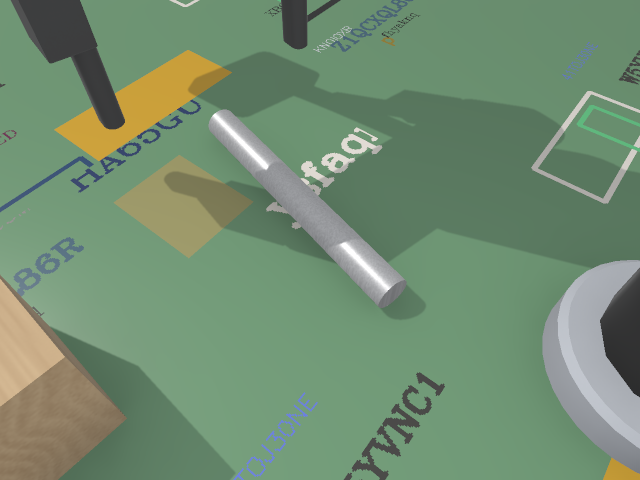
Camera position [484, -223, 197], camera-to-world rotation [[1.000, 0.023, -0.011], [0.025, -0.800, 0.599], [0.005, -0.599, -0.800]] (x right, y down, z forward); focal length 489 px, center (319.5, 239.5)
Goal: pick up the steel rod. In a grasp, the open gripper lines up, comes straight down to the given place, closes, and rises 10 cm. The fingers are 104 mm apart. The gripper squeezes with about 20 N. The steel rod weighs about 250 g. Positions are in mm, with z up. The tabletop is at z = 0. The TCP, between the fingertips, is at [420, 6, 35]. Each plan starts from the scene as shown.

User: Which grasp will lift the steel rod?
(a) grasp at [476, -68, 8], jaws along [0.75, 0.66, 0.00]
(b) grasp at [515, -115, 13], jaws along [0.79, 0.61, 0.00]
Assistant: (a)
